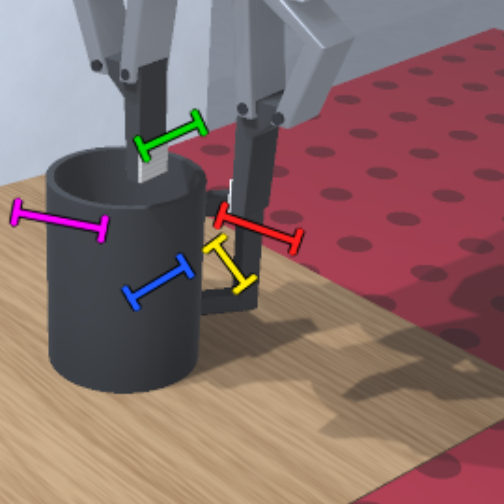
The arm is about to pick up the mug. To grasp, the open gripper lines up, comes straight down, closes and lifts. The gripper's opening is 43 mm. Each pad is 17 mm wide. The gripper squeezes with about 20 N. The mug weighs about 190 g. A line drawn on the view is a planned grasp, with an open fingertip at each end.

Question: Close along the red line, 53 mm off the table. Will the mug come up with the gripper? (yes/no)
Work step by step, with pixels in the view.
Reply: Open fingertips: (221, 215) and (296, 241)
Way in: clear.
The fingers overlap it by 24 mm from their tips.
They only catch its edge, so the first finger pushes it aside.
Answer: no
